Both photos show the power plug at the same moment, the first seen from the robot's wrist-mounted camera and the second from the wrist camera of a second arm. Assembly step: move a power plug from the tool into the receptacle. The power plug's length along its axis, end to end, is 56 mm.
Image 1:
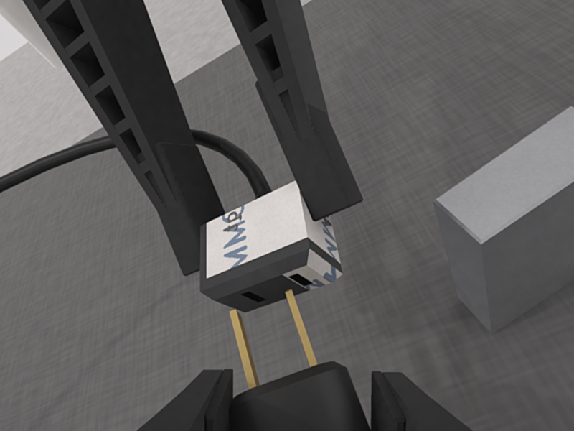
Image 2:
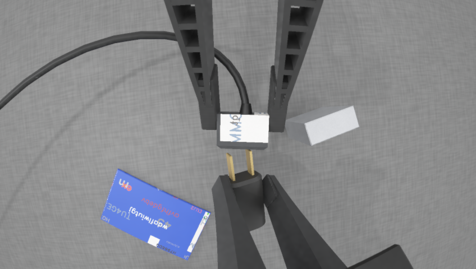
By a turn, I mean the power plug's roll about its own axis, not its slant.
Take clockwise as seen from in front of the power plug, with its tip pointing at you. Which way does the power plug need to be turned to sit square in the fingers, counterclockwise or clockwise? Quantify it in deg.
counterclockwise, 4°
